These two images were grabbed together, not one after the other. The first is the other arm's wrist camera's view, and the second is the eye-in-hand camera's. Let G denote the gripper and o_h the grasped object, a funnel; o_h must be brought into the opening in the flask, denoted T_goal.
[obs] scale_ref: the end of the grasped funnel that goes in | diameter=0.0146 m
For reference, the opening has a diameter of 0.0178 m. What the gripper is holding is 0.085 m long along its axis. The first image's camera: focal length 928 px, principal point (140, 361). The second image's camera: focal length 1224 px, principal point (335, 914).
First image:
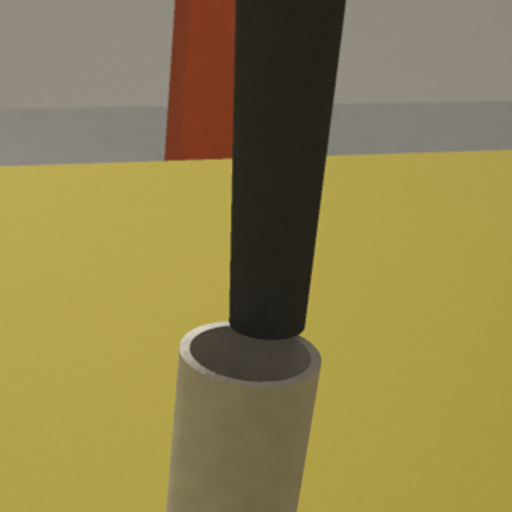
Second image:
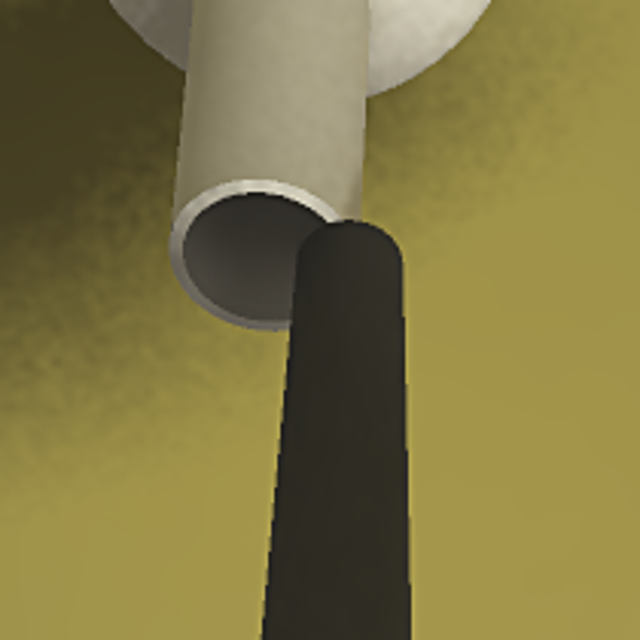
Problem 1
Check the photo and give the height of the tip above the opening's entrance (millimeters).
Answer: 0.5
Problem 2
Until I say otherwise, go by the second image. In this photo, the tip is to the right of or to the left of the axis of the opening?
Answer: right
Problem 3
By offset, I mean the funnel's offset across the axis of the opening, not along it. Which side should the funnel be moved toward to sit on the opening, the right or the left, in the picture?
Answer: left
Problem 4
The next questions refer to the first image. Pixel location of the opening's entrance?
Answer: (250, 351)
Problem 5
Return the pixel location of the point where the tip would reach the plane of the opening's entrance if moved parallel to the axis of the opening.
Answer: (266, 326)
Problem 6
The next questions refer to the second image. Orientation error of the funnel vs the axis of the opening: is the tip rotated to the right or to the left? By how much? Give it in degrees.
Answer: 0°
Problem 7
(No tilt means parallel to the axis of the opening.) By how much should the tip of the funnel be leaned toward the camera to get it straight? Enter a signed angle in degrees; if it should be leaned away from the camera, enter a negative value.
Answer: 3°
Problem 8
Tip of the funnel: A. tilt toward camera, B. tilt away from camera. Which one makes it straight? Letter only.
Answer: A
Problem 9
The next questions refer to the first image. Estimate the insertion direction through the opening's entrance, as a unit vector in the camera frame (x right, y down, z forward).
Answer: [-0.05, 0.88, 0.47]
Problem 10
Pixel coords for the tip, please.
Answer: (266, 323)
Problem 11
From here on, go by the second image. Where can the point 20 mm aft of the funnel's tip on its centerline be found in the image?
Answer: (344, 413)
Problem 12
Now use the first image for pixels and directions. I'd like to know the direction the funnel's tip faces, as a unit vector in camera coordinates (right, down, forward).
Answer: [-0.01, 0.90, 0.44]
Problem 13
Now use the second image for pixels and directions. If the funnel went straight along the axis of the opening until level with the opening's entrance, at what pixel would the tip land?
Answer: (349, 263)
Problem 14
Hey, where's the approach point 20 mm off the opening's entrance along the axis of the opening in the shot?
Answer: (252, 414)
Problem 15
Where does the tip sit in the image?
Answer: (349, 266)
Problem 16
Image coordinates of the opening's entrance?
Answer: (264, 261)
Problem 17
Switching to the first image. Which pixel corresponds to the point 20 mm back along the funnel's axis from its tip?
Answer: (276, 197)
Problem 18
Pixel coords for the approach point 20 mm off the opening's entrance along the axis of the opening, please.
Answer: (266, 221)
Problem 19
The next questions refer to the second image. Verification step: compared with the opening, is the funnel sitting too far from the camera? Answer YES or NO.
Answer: NO
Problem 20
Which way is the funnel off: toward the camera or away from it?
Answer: Toward the camera, 0.8 mm.
